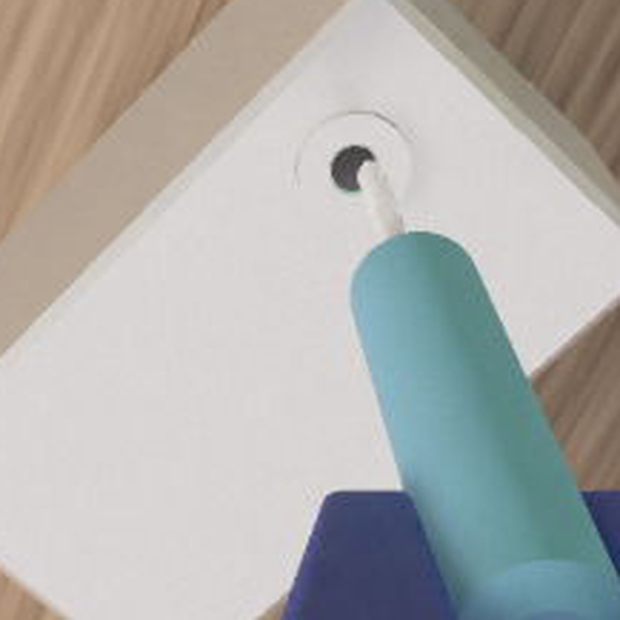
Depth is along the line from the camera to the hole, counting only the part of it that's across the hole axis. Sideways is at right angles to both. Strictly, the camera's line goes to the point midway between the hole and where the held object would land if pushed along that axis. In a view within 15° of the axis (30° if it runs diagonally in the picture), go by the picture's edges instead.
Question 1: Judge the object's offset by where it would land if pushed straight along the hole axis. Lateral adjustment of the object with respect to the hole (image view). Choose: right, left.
Left

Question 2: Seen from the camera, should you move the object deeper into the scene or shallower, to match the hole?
Deeper

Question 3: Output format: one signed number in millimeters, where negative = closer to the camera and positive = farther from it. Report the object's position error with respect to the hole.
-3

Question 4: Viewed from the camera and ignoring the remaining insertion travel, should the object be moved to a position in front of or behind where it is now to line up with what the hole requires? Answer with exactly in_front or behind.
behind
